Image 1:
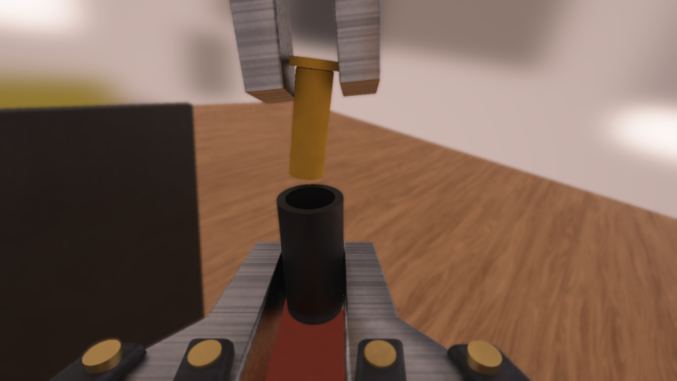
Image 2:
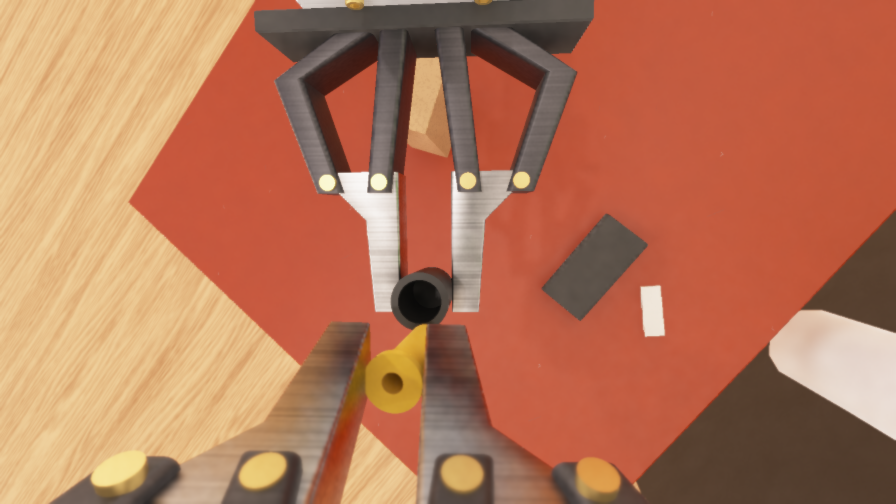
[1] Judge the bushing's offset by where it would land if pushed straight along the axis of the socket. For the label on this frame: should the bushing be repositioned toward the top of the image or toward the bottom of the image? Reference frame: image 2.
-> Top

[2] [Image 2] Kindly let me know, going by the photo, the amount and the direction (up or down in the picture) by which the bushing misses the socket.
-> Down, 9.9 mm

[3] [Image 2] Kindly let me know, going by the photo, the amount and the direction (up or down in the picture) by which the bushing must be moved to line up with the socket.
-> Up, 9.9 mm

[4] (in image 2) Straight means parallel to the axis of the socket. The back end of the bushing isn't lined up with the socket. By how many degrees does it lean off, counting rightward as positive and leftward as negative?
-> -7°

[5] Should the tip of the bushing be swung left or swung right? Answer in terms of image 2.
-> It should be swung left.

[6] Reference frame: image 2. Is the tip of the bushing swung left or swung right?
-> It's swung right.

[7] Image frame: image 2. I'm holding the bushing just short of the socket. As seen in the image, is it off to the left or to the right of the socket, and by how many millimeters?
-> To the right, 2.0 mm

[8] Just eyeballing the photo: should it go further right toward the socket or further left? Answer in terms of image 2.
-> It should go further left.

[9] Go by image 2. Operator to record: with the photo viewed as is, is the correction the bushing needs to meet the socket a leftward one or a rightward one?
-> Leftward

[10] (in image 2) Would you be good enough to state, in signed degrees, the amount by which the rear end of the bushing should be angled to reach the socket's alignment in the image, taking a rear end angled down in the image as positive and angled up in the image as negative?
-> -4°

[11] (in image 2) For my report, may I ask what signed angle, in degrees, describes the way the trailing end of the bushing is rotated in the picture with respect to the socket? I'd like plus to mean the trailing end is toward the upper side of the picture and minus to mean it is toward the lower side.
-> -4°

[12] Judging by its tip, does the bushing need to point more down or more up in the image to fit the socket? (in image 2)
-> down
